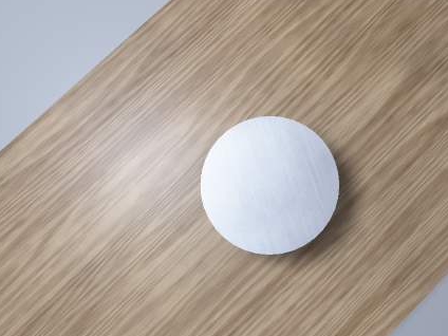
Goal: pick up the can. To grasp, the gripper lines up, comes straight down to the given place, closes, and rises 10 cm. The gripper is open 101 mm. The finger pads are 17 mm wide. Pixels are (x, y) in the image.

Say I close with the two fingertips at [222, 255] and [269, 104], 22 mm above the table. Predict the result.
It's held firmly, and lifts cleanly.
